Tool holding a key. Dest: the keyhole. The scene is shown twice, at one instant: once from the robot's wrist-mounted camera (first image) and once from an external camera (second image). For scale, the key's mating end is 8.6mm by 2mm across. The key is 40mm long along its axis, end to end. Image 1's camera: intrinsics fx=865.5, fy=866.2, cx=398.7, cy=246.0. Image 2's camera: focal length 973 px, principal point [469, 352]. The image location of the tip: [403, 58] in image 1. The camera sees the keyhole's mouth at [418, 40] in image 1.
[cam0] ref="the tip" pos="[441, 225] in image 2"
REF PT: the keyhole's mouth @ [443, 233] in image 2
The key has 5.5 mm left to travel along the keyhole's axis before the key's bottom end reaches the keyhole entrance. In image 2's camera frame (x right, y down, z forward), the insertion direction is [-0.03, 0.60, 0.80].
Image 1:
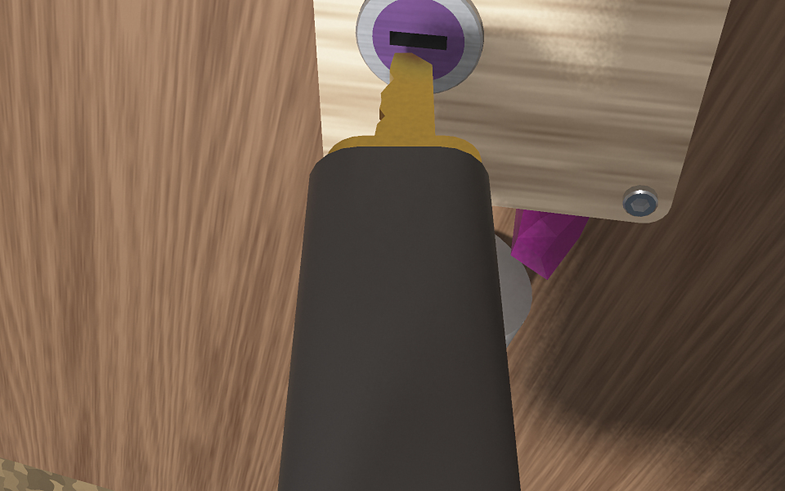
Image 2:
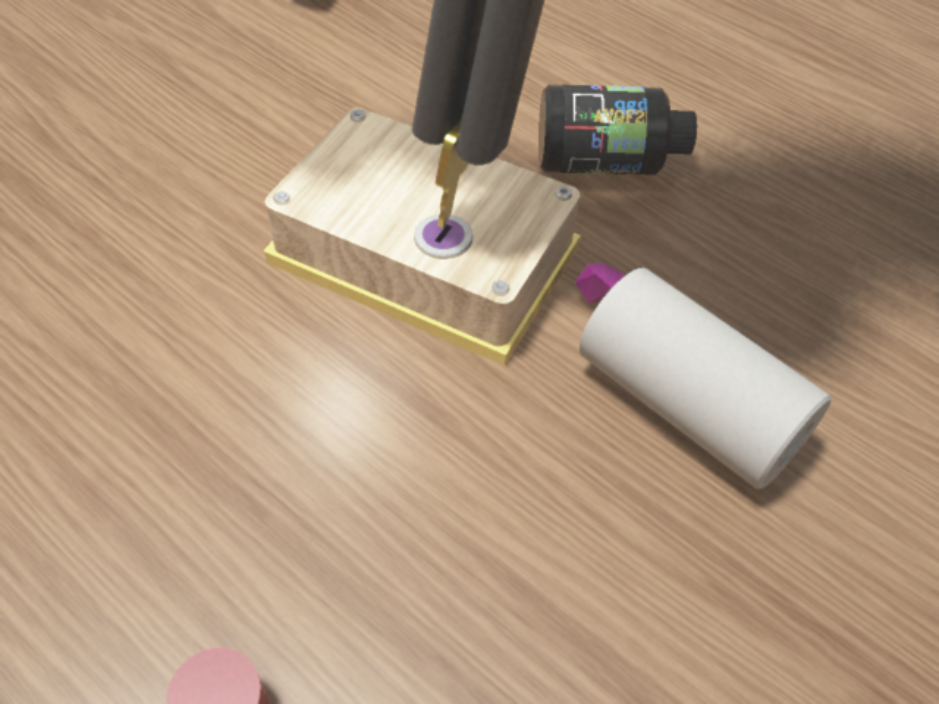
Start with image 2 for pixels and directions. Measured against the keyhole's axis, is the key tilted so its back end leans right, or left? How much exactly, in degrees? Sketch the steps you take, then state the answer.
Tip at [441, 225]
20 mm back along its center line: [452, 177]
If it were straight, that would be at [442, 180]
The difference has a component of 9.7 px right
At about 3.12 px/mm, that's 9.7 / 3.12 = 3.1 mm
Its back end leans asin(3.1 / 20) = 9° that way, so its tip points left
Answer: 9° right

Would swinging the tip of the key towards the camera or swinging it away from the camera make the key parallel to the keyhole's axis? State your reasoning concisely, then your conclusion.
Tip at [441, 225]
20 mm back along its center line: [452, 177]
If it were straight, that would be at [442, 180]
The difference has a component of 4.9 px away from the camera
At about 2.16 px/mm, that's 4.9 / 2.16 = 2.3 mm
Its back end leans asin(2.3 / 20) = 7° that way, so its tip points towards the camera
Answer: away

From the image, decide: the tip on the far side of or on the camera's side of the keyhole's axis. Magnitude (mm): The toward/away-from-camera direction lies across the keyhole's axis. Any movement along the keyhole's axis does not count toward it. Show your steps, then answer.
Image 2: tip at [441, 225], keyhole at [443, 233]
Image 1: tip at [403, 58], keyhole at [418, 40]
Let g be the gap along the axis, d the offset away from image 2's camera, and s the offset to the right in image 2
s ≈ -0.6 mm
In image 2 it looks 2.9 mm out along the axis: 0.69 g + 0.72 d = 2.9
In image 1 it looks 3.2 mm out along the axis: 0.51 g - 0.58 d + 0.64 s = 3.2
Solving: g = 5.6 mm, d = -1.3 mm
Answer: 1.3 mm to the camera's side
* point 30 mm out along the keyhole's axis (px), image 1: [382, 154]
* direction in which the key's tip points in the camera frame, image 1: [0.00, -0.74, 0.67]
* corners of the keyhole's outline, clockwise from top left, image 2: [446, 224], [452, 226], [440, 243], [433, 241]
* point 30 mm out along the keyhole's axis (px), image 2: [444, 167]
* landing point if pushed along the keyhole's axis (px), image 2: [441, 236]
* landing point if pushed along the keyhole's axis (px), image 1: [409, 40]
